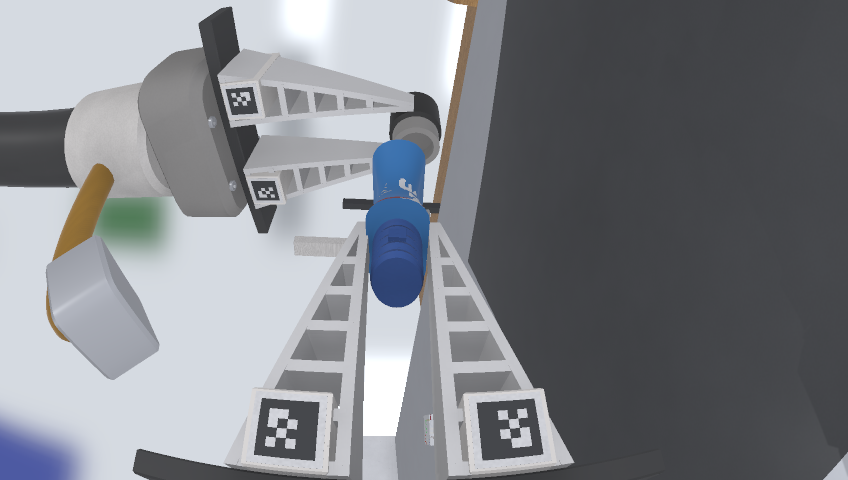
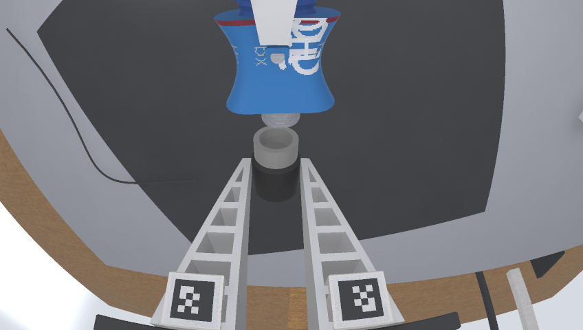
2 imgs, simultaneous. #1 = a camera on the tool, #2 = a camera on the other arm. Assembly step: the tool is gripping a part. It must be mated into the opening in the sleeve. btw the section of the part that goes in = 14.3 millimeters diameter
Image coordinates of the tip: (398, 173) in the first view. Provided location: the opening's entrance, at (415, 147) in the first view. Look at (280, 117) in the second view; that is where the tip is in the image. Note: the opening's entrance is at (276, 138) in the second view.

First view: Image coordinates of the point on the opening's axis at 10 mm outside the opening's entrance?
(416, 162)
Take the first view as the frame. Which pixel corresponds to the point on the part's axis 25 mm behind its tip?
(397, 216)
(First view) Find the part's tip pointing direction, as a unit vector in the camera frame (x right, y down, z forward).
[-0.04, -0.70, 0.71]
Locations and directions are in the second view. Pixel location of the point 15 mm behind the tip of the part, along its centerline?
(279, 82)
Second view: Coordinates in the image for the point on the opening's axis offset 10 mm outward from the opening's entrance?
(276, 118)
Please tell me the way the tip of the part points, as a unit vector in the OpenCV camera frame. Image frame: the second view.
[0.01, 0.73, 0.69]
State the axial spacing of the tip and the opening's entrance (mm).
15
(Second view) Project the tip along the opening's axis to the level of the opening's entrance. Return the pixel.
(280, 148)
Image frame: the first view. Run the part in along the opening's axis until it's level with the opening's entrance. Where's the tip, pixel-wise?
(399, 151)
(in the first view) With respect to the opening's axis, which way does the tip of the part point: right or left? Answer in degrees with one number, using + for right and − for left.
0
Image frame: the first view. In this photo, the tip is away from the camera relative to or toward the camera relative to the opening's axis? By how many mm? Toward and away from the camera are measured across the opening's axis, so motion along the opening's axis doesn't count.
2 mm away
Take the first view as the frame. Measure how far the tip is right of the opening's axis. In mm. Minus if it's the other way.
-7
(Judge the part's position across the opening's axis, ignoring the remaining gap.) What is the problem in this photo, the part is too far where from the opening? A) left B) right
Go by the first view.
A
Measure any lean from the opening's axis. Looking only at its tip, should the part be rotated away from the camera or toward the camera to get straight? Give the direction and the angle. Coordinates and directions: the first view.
Toward the camera, 3°
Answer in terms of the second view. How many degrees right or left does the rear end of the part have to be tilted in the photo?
3° right.
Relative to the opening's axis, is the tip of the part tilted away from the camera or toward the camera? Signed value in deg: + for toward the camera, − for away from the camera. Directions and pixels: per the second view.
0
